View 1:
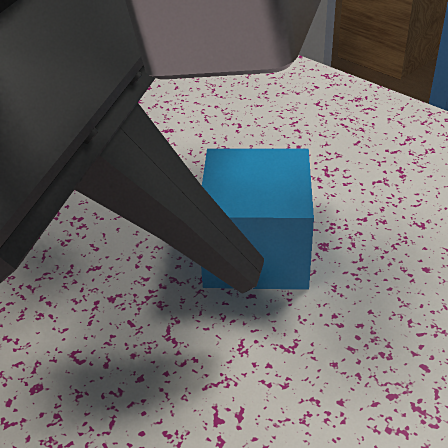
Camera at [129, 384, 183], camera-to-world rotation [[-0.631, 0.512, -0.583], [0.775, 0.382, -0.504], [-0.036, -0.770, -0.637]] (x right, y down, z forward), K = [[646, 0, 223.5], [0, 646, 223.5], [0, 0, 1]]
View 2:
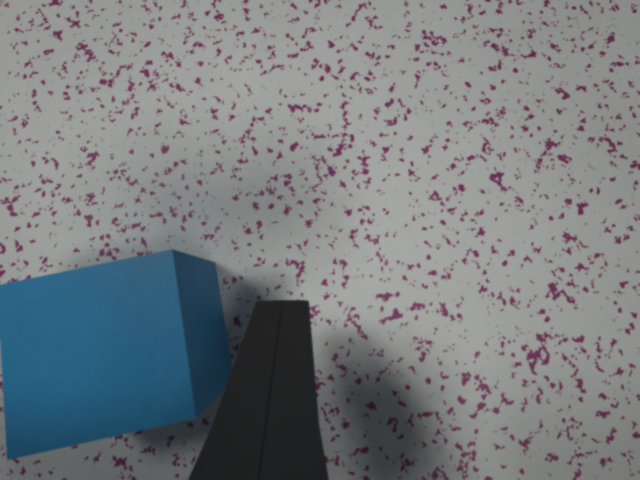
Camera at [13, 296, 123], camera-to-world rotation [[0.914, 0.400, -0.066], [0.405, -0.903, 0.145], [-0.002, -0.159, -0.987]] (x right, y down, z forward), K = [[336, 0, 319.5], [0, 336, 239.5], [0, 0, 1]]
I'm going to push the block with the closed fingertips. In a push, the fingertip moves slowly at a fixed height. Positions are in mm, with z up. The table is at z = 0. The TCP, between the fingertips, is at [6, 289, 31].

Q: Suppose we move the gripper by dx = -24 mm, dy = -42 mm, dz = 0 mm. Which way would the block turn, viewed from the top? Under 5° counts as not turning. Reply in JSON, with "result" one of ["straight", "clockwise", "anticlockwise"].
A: {"result": "clockwise"}

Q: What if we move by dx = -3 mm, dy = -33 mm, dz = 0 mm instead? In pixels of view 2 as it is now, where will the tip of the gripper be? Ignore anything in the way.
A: [220, 420]

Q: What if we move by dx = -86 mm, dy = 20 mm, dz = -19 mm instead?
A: [92, 149]

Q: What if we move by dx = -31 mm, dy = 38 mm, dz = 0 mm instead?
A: [243, 141]
